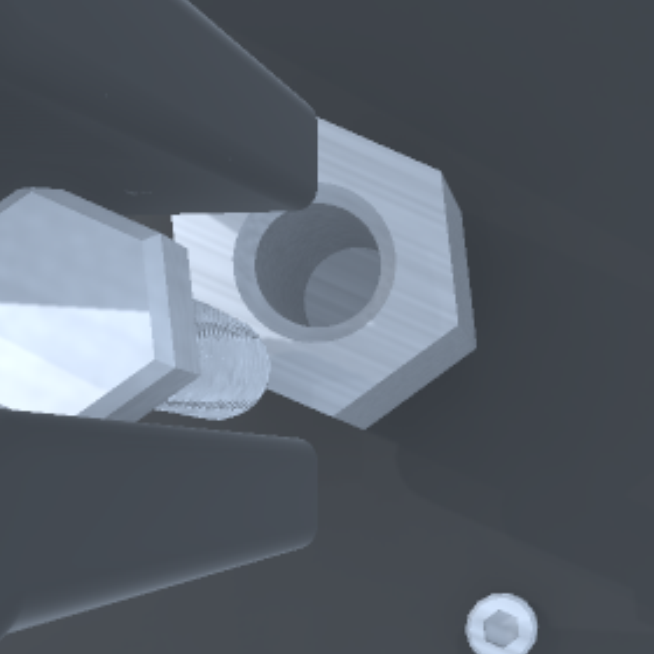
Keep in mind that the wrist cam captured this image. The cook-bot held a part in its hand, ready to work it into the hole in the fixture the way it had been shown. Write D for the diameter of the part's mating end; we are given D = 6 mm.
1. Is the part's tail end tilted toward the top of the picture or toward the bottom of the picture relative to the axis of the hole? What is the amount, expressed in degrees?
down, 1 deg
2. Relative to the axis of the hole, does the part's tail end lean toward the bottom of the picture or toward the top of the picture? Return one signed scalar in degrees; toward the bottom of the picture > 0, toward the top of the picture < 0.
+1
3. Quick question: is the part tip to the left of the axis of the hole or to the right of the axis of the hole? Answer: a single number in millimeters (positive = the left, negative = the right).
+5
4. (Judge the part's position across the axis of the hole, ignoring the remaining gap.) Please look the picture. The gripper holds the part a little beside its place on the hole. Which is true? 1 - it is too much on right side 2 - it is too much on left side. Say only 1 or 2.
2
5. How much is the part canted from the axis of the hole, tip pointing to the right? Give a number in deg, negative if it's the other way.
0
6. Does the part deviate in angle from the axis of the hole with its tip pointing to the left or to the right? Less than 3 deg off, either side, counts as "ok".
ok
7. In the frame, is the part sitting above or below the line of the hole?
Below
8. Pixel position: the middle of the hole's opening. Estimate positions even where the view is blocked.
[314, 262]
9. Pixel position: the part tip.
[219, 367]
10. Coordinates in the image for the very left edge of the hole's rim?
[250, 261]
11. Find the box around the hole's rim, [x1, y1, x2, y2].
[250, 199, 378, 325]
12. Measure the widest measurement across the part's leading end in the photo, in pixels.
104 px
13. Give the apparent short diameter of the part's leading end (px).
102 px
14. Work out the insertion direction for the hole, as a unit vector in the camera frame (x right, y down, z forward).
[-0.05, 0.02, 1.00]
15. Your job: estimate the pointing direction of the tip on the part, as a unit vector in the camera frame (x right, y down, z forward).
[-0.05, 0.00, 1.00]
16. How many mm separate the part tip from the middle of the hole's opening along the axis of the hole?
Hard to tell from nearly end-on: about 0 to 8 mm. A side view would help.
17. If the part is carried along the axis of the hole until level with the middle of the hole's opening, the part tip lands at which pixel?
[230, 372]
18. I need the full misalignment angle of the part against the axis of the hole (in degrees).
1 deg
